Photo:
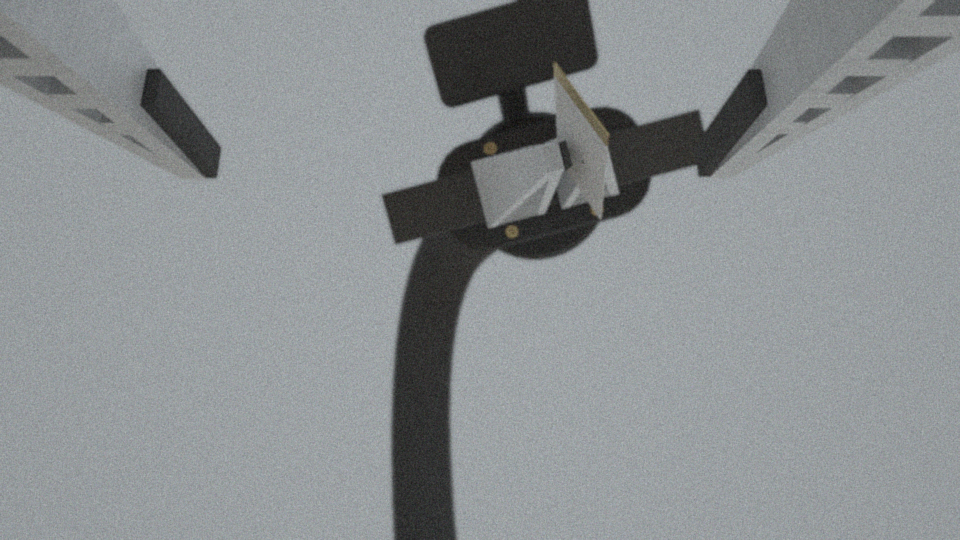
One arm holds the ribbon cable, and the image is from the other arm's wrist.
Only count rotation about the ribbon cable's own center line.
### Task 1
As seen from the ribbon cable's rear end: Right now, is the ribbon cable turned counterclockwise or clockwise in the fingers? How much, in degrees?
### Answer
14° clockwise
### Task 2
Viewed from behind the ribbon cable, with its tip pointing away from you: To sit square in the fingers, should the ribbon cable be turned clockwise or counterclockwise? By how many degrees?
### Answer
14° counterclockwise
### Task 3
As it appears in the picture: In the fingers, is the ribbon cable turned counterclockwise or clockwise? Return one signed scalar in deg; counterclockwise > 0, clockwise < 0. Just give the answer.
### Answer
14
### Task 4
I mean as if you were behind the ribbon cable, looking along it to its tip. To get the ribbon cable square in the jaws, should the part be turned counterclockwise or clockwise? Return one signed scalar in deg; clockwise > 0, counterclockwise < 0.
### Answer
-14
